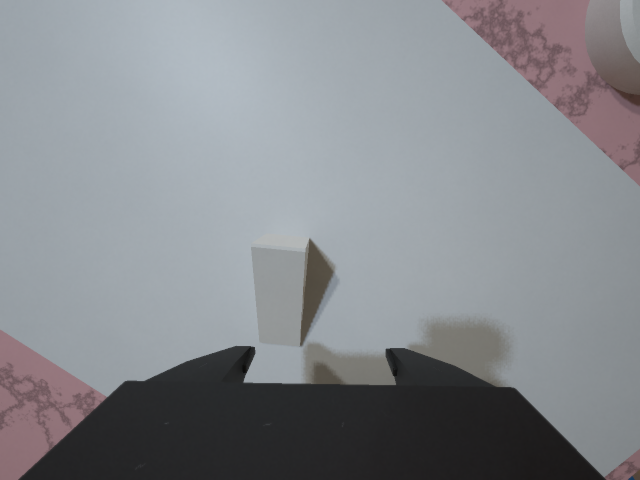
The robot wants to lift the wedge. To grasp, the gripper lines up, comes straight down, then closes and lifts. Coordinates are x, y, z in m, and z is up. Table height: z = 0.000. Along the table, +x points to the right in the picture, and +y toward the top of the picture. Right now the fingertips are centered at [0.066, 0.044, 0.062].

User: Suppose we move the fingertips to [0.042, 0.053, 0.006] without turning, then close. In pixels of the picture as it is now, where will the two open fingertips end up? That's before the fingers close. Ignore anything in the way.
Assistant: [244, 291] and [334, 292]

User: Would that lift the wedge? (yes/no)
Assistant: yes

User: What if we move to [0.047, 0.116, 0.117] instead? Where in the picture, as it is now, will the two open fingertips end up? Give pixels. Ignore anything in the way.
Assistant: [102, 216] and [375, 217]

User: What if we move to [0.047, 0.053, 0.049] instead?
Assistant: [226, 319] and [344, 321]

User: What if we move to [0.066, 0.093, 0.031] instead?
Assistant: [266, 243] and [376, 244]

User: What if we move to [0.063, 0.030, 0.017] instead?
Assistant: [270, 328] and [364, 330]

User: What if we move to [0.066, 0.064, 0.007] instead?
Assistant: [275, 277] and [367, 278]

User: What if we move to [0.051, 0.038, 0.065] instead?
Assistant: [225, 365] and [356, 367]

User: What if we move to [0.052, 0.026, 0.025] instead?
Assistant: [251, 339] and [349, 341]

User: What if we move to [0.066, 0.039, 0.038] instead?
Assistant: [267, 333] and [374, 335]
